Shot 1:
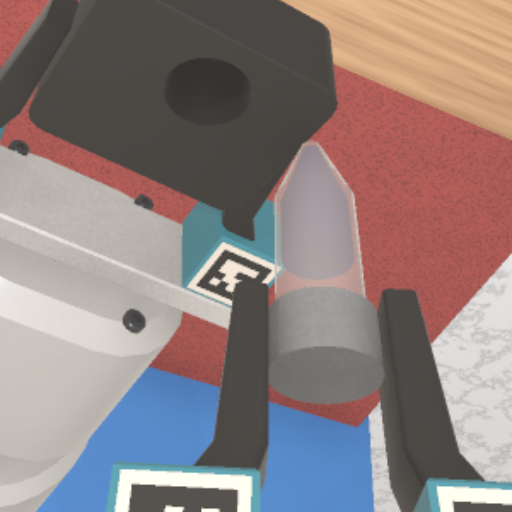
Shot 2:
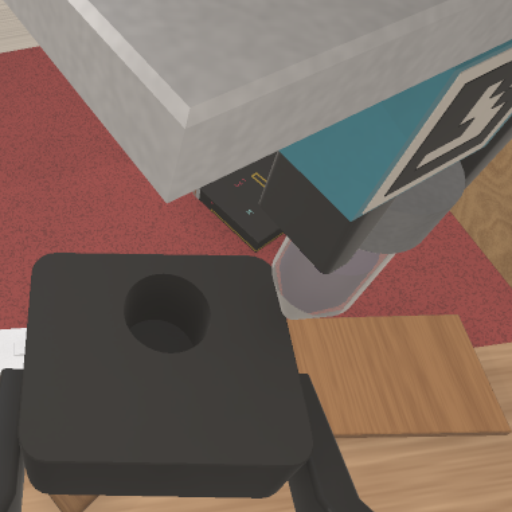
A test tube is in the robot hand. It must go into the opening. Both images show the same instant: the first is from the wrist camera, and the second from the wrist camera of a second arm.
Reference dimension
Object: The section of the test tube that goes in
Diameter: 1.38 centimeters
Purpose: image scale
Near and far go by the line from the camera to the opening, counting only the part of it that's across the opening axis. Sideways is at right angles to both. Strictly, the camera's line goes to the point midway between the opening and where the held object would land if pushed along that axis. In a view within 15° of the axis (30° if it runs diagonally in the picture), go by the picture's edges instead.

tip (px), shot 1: (310, 147)
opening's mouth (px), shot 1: (207, 92)
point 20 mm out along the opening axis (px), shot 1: (198, 176)
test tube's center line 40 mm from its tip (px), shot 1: (323, 356)
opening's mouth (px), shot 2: (167, 311)
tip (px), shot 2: (290, 311)
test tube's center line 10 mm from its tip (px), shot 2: (309, 284)
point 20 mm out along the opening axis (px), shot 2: (180, 251)
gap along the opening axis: 1 mm
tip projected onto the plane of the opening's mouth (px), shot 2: (289, 313)
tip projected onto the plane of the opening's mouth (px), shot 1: (310, 143)
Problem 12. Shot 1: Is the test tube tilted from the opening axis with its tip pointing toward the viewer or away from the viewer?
toward
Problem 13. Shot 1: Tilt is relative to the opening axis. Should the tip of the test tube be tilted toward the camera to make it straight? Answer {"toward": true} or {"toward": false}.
{"toward": false}
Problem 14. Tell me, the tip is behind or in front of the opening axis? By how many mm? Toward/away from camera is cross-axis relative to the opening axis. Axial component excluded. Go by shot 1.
behind, 12 mm
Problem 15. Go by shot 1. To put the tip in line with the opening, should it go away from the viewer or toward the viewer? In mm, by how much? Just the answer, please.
toward, 12 mm
